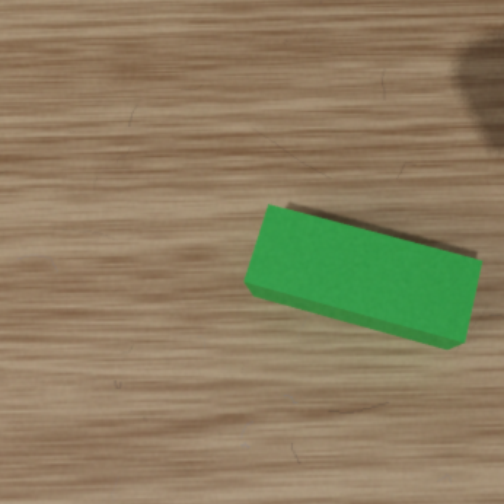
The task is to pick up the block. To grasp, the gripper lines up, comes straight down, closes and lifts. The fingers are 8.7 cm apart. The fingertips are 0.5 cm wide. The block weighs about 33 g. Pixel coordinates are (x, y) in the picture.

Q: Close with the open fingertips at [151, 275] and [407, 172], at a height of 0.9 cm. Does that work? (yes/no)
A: no
